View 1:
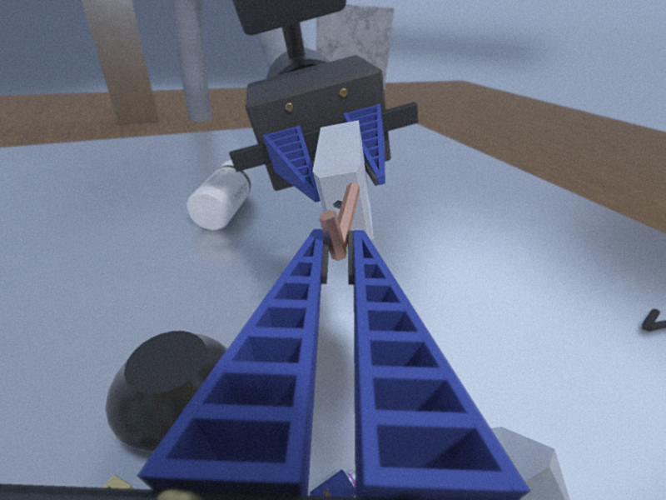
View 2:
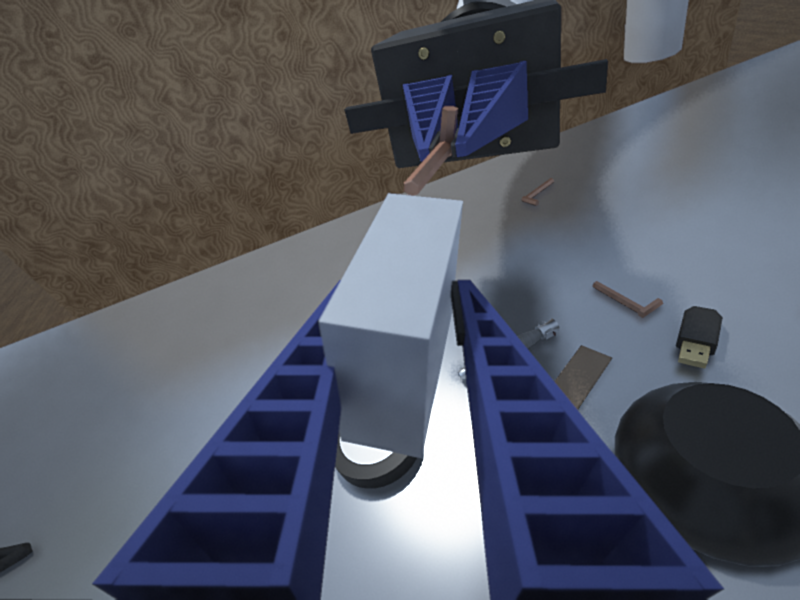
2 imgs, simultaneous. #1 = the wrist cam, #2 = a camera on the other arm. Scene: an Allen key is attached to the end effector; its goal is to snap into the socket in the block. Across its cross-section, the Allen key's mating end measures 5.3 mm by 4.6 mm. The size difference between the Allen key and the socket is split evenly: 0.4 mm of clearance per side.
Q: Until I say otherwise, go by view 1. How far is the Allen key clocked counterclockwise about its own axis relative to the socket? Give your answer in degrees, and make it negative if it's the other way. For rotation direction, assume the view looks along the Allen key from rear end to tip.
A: 2
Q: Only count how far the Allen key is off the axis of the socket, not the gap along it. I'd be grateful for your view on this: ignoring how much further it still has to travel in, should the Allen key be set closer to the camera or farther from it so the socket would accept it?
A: farther
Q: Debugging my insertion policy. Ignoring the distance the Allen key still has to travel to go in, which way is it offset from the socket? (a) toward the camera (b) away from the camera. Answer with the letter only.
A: a
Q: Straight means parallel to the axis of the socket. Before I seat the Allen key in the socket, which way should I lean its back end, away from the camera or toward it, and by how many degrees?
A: Toward the camera, by 2 degrees.
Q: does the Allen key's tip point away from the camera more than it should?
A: no
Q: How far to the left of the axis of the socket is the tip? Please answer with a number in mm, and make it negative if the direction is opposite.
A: -5.7
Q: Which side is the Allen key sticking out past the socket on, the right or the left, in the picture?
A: right
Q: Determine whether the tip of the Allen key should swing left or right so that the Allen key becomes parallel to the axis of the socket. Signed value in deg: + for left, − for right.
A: 8
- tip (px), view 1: (353, 187)
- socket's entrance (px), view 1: (339, 206)
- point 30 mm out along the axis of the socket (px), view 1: (337, 249)
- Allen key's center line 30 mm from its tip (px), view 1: (340, 236)
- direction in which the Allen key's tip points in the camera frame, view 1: [0.18, -0.65, 0.74]
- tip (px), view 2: (410, 189)
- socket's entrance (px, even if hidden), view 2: (431, 247)
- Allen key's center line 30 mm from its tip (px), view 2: (441, 152)
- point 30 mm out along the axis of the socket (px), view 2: (446, 199)
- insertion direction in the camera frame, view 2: [-0.22, 0.64, -0.74]
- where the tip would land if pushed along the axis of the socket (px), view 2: (403, 204)
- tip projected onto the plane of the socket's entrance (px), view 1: (353, 176)
